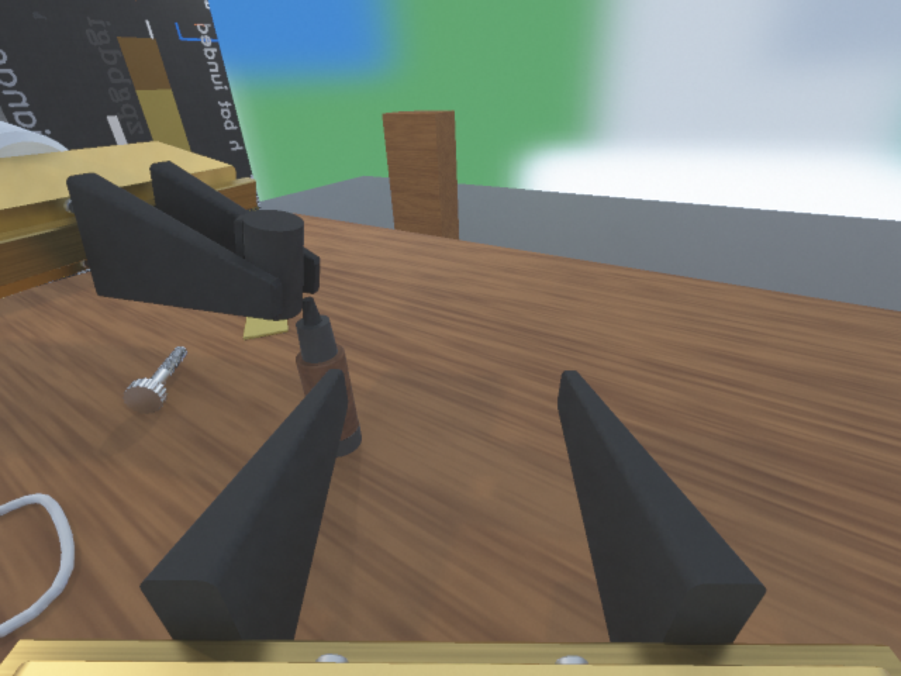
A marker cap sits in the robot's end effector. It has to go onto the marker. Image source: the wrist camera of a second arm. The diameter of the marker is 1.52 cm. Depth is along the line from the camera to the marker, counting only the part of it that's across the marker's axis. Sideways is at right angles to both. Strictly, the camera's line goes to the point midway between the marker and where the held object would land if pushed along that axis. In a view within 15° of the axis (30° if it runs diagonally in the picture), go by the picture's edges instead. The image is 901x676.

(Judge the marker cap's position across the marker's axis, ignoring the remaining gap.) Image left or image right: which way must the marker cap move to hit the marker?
Image right
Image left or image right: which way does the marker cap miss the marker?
Image left
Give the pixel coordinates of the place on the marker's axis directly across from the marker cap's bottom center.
(306, 293)
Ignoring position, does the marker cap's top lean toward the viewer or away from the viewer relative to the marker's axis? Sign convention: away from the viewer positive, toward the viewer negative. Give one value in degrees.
-9
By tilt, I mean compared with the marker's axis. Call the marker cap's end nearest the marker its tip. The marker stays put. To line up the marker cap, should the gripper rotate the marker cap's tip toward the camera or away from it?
Rotate the tip 9° toward the camera.
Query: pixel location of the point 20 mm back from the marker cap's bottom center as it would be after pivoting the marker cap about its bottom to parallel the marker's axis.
(261, 256)
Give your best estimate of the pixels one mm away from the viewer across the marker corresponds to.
1.0
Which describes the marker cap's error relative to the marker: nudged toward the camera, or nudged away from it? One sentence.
It's nudged toward the camera.
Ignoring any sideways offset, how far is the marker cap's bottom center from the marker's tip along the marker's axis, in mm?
2.5 mm
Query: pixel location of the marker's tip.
(307, 299)
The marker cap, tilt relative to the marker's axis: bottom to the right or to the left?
Left
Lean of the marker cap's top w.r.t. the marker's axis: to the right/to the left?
Right
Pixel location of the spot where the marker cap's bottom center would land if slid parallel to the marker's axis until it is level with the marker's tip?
(277, 313)
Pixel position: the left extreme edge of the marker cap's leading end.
(247, 308)
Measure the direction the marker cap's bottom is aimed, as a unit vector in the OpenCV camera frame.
[-0.20, 0.82, 0.54]
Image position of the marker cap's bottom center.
(275, 307)
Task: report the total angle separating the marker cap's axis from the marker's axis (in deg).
14
